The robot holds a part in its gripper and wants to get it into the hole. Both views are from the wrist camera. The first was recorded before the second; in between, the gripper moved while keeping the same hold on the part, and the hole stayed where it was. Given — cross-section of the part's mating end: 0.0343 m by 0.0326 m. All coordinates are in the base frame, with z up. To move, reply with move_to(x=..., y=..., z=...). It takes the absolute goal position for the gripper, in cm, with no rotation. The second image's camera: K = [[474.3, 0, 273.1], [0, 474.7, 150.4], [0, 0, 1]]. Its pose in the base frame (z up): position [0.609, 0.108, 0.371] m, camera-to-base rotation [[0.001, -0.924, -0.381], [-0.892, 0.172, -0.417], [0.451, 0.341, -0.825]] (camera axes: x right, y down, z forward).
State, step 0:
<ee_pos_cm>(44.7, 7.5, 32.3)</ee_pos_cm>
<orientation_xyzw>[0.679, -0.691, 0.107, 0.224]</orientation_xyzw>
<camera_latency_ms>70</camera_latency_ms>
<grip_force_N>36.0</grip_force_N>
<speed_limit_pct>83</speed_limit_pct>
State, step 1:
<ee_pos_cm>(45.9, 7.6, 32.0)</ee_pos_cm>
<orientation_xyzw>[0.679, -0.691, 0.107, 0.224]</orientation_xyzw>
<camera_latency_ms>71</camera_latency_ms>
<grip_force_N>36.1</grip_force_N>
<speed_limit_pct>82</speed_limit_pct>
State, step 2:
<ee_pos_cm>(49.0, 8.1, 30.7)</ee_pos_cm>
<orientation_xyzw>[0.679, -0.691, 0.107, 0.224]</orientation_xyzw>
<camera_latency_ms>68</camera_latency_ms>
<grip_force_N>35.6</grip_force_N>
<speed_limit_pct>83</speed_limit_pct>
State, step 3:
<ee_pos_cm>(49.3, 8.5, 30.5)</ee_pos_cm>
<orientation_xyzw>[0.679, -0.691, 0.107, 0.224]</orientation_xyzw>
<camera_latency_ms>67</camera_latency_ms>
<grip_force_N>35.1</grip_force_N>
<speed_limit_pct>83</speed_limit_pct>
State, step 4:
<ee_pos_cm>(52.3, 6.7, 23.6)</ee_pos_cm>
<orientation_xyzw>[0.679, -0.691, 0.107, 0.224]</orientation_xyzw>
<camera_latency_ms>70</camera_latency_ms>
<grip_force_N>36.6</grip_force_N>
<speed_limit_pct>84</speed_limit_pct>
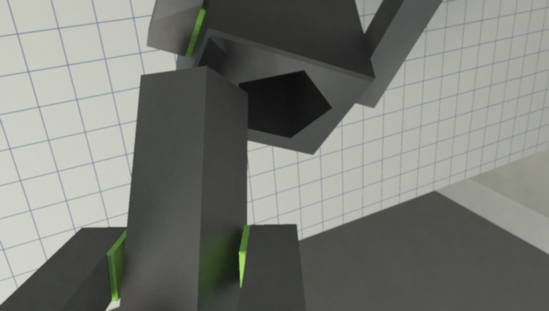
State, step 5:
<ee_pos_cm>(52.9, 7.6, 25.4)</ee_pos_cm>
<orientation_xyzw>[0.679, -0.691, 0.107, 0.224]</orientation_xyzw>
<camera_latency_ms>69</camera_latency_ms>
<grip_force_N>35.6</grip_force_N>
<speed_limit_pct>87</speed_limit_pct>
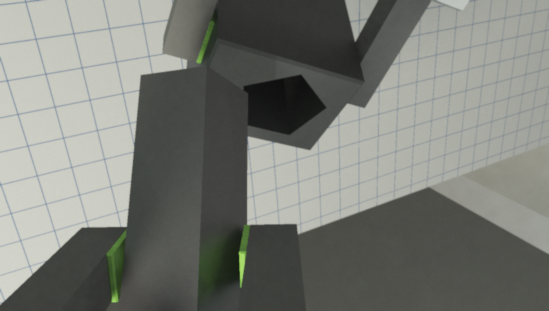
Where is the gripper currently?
(52.9, 7.6, 25.4)
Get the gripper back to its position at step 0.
move_to(x=44.7, y=7.5, z=32.3)
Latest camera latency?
69 ms
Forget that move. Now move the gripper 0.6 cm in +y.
move_to(x=52.9, y=8.2, z=25.4)
